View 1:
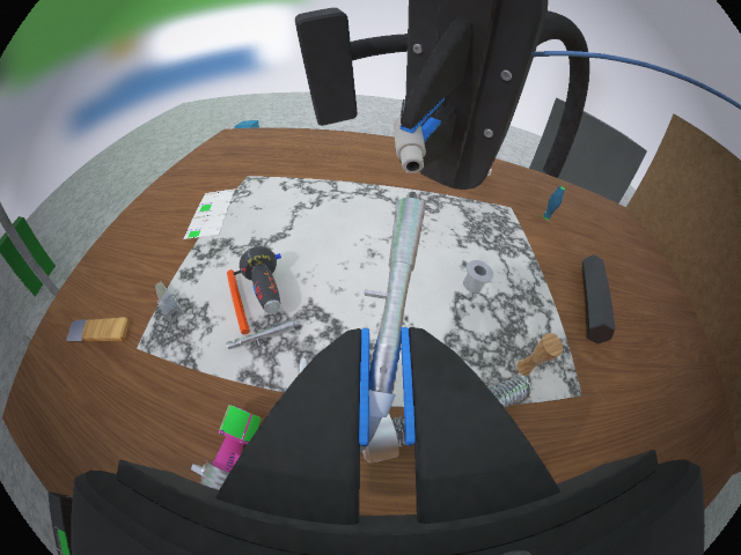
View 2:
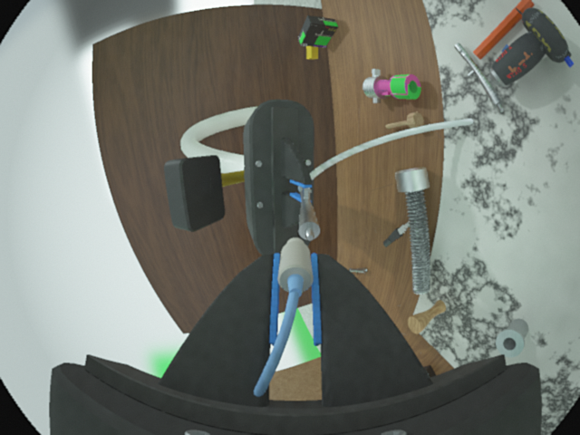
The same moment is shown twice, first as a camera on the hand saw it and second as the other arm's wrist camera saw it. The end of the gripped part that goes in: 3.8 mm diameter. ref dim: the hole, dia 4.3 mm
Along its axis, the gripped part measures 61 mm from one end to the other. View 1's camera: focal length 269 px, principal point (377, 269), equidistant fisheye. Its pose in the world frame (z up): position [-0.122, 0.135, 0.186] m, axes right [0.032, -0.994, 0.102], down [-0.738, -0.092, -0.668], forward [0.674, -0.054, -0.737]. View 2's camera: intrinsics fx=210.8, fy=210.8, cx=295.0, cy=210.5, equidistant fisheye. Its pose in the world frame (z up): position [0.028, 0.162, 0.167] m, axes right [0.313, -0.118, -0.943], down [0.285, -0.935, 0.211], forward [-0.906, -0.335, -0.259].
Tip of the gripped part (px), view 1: (412, 194)
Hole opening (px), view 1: (413, 166)
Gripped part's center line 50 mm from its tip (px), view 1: (387, 350)
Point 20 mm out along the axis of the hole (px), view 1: (419, 215)
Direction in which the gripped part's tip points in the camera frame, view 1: [0.18, -0.90, 0.40]
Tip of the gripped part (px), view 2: (310, 238)
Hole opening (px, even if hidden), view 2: (295, 245)
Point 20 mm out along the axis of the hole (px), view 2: (295, 228)
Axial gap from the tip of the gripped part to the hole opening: 7 mm
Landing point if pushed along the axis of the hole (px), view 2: (311, 244)
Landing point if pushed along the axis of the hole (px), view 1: (410, 179)
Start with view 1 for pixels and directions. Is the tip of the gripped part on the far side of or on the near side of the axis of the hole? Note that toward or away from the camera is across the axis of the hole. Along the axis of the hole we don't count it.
Far side
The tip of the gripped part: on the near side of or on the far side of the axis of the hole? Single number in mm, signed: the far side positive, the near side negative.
6
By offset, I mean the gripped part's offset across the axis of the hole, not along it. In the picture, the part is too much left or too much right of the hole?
Too much left
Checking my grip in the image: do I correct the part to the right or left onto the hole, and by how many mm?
Right, 1 mm
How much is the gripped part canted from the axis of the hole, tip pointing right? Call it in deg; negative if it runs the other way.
11
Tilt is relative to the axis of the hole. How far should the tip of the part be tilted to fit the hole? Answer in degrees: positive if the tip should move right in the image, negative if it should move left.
-11°
